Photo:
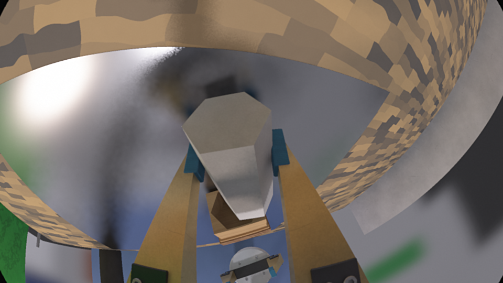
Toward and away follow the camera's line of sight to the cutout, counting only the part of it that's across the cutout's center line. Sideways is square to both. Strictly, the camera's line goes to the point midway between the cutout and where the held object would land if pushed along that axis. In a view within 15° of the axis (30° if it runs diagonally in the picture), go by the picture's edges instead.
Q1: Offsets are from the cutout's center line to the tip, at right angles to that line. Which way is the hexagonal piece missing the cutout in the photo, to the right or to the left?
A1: It's missing it to the right.
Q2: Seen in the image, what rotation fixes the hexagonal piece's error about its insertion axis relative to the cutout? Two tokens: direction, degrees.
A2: anticlockwise 9.9
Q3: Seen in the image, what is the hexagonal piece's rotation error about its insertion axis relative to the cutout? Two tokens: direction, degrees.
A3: clockwise 9.9
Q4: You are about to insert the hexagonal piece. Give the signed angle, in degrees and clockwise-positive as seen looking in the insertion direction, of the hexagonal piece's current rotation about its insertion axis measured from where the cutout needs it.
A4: +9.9°
